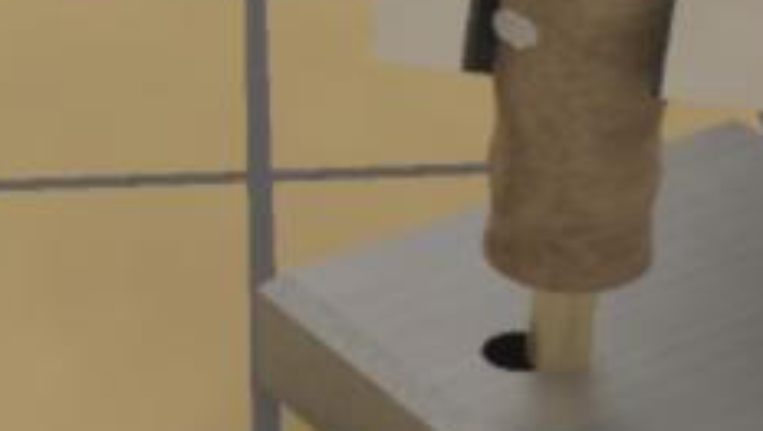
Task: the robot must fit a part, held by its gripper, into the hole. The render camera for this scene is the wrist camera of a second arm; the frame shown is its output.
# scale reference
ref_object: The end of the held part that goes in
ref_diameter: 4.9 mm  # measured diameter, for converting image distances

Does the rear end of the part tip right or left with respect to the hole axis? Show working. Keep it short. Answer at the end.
Tip at [558, 357]
20 mm back along its center line: [579, 111]
If it were straight, that would be at [570, 109]
The difference has a component of 8.4 px right
At about 14.65 px/mm, that's 8.4 / 14.65 = 0.6 mm
Its rear end leans asin(0.6 / 20) = 2° that way, so its tip points left
So: right
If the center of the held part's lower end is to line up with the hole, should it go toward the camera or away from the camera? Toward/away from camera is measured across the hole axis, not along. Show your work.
Tip at [558, 357], hole at [519, 351]
Gap along the axis ≈ 0.2 mm
Pushed straight in, it lands at [558, 359]
Its miss has a component of 7.2 px toward the camera
Scale that way ≈ 7.18 px/mm
Offset = 7.2 / 7.18 = 1.0 mm
So: away
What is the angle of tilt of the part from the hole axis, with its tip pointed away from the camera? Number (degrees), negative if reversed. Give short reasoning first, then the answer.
Tip at [558, 357]
20 mm back along its center line: [579, 111]
If it were straight, that would be at [570, 109]
The difference has a component of 1.4 px toward the camera
At about 6.51 px/mm, that's 1.4 / 6.51 = 0.2 mm
Its rear end leans asin(0.2 / 20) = 1° that way, so its tip points away from the camera
So: 1
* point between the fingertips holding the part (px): [587, 87]
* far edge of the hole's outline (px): [520, 332]
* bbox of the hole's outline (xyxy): [482, 331, 556, 371]
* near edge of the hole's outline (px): [518, 371]
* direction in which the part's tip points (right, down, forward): [0.00, 0.80, 0.60]
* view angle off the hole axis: 58 degrees
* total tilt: 2 degrees
